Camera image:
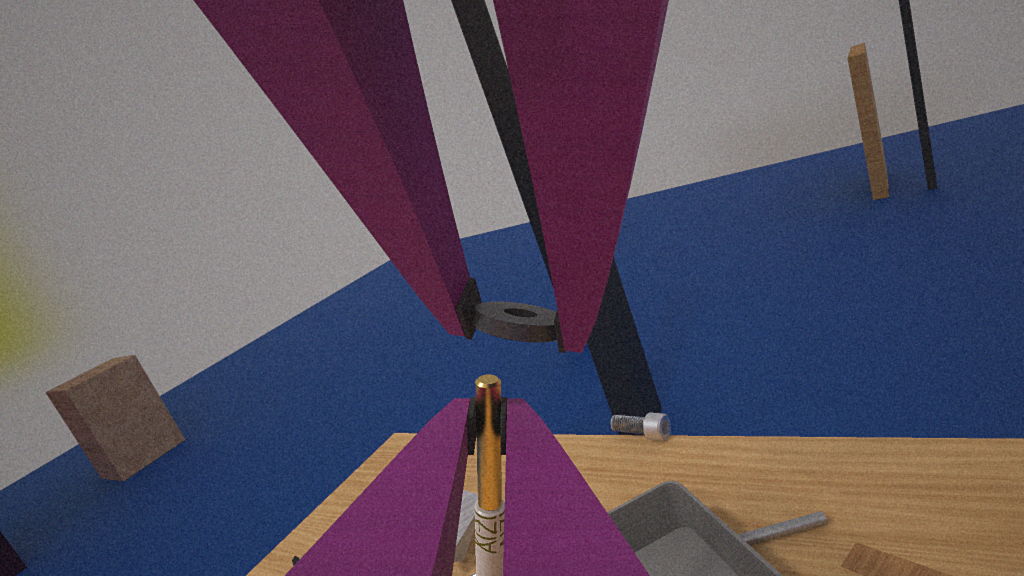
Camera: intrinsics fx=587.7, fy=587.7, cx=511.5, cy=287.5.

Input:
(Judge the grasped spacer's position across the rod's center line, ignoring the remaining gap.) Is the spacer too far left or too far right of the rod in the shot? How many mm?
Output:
Right, 10.0 mm
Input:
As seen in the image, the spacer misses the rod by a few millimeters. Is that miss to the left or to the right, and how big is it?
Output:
To the right, 10.0 mm
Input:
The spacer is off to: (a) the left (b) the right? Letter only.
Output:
b
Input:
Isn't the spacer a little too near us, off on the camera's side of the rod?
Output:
No
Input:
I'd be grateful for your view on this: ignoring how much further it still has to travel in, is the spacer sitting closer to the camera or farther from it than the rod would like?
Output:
farther
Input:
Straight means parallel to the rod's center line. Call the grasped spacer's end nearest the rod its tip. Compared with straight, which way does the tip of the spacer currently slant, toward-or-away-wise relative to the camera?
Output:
Toward the camera
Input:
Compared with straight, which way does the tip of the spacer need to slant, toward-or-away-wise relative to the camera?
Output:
Away from the camera
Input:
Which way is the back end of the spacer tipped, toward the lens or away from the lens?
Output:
Away from the lens
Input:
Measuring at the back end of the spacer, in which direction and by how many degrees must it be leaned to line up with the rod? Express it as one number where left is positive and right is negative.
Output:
+8°
